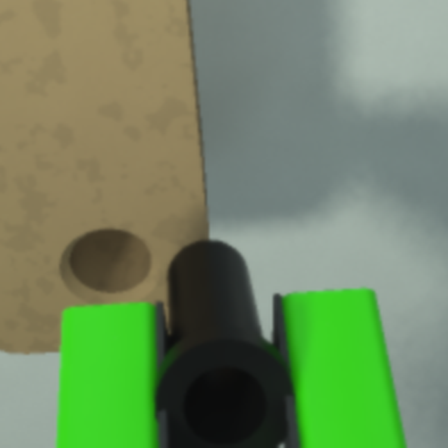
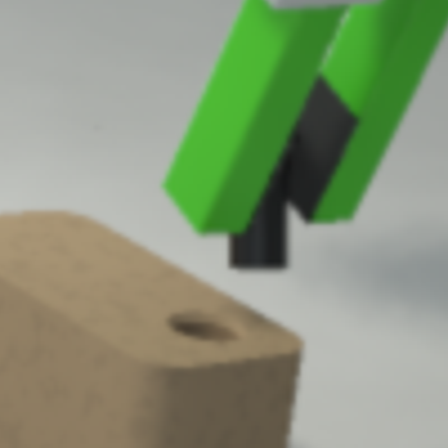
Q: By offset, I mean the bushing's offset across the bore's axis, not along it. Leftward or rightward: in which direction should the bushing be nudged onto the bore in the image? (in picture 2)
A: Leftward
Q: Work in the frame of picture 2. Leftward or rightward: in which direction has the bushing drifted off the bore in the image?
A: Rightward
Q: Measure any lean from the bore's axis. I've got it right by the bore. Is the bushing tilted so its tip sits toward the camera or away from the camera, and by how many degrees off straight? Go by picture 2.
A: Tip toward the camera, 13°
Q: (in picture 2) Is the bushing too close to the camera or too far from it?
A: Too far
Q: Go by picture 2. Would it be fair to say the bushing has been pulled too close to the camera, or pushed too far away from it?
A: pushed
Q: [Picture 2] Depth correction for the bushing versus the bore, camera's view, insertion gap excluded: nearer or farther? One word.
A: nearer
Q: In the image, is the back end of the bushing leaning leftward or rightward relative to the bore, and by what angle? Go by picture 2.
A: Leftward, 8°
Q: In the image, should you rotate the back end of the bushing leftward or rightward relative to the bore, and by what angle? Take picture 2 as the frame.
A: Rightward, 8°
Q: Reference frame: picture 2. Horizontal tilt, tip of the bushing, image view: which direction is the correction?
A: Left
